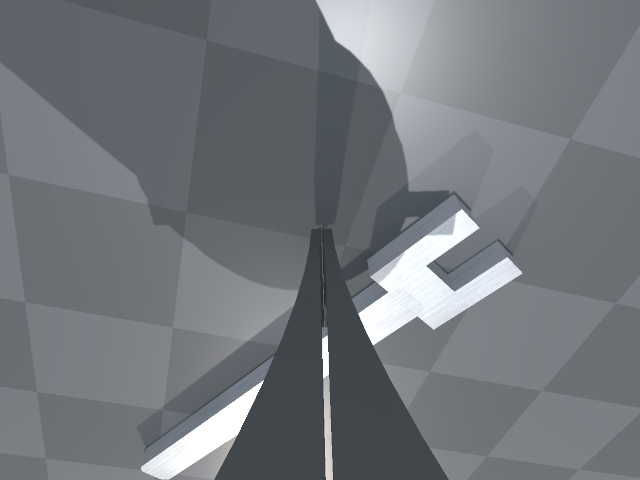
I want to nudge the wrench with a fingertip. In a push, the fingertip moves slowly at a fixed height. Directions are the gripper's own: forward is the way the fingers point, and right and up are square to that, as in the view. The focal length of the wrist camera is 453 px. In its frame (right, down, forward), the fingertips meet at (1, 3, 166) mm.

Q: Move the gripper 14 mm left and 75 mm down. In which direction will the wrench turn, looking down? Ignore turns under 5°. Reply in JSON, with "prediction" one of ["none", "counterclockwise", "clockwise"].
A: {"prediction": "none"}

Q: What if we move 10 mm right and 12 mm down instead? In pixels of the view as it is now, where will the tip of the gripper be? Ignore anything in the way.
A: (349, 272)

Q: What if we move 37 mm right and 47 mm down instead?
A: (412, 335)

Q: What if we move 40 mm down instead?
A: (324, 324)
